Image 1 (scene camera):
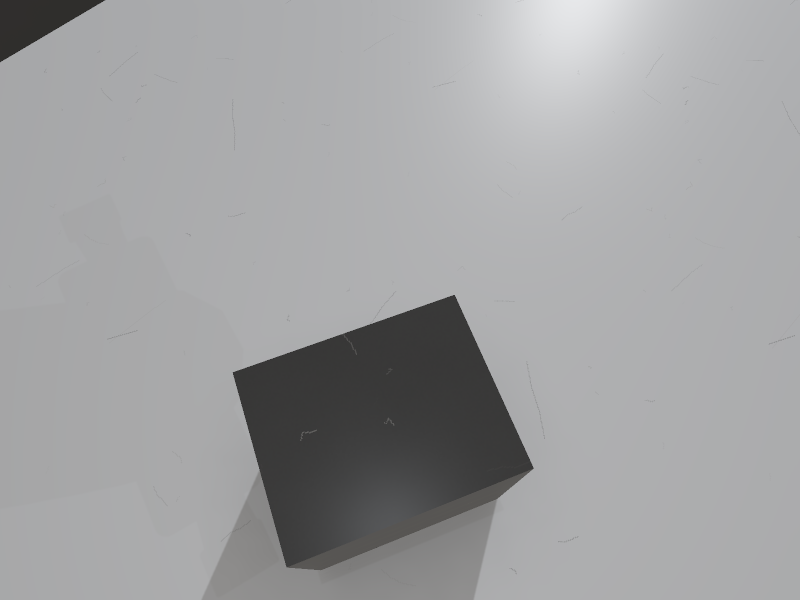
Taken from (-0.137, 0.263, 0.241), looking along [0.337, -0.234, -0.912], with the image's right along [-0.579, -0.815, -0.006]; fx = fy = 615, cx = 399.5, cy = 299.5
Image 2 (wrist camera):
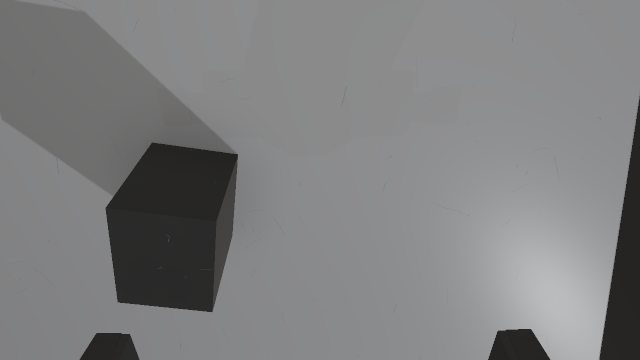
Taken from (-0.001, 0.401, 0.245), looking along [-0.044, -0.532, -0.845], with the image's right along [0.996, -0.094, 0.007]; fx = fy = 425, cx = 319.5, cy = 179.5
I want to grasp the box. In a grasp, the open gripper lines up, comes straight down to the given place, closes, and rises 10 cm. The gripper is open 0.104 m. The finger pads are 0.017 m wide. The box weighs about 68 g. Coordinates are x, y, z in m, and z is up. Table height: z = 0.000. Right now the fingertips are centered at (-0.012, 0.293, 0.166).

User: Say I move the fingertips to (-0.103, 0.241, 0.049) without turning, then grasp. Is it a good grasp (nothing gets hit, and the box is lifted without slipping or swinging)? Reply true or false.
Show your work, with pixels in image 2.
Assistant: Open fingertips: (86, 246) and (259, 244)
Their height above the table: 0.049 m
Way in: clear.
The fingers overlap it by 0.022 m from their tips.
Width at the pads: 0.058 m
Once gripped, the pads press on it about 10° from head-on.
Weight: about 68 g
Center of mass: (181, 224), 0.005 m horizontally from the middle of where it's gripped
The pads can hold that.
Answer: true
